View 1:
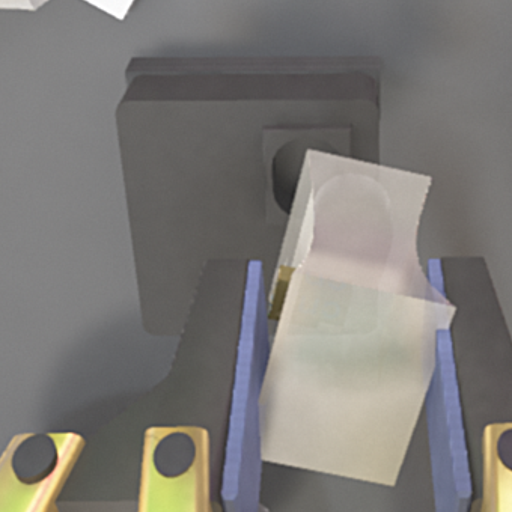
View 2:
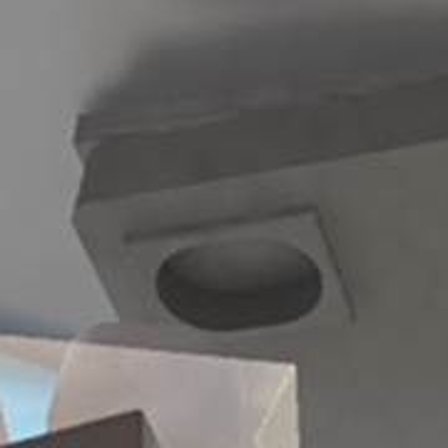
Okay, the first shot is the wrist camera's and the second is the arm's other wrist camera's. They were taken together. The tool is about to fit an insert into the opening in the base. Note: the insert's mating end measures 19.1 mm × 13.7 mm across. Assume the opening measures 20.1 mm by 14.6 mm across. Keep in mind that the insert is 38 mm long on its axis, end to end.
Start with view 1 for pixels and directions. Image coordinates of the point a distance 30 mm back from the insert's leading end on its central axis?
(346, 340)
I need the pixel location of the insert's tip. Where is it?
(348, 217)
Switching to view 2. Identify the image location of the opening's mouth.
(238, 286)
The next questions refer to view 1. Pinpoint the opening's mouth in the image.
(307, 179)
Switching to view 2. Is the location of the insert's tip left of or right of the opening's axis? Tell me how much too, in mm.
Left, 7.8 mm
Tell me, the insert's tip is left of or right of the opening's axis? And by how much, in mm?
Left, 7.8 mm
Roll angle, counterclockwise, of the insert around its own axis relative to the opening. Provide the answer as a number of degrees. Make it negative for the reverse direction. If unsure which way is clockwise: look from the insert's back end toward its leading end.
-14
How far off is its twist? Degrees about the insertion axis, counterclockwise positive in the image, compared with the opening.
-14
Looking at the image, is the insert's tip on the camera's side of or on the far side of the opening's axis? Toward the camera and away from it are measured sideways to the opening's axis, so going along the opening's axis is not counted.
Camera's side
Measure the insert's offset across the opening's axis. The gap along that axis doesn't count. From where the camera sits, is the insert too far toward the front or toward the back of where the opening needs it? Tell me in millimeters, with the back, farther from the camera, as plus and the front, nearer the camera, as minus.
-5.6 mm
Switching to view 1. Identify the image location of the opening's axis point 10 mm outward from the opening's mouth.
(305, 210)
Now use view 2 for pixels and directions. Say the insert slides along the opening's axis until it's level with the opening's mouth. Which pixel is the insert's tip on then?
(176, 242)
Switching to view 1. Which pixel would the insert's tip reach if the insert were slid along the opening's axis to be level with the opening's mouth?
(347, 158)
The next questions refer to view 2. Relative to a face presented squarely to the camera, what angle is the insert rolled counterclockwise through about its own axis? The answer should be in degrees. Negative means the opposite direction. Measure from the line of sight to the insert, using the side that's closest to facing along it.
14
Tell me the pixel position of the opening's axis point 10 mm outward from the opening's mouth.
(231, 350)
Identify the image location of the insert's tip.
(157, 366)
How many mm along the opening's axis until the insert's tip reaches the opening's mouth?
18.6 mm
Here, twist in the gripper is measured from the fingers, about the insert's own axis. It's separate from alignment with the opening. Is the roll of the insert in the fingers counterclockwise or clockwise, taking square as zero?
Clockwise
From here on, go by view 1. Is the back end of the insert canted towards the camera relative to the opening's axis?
Yes
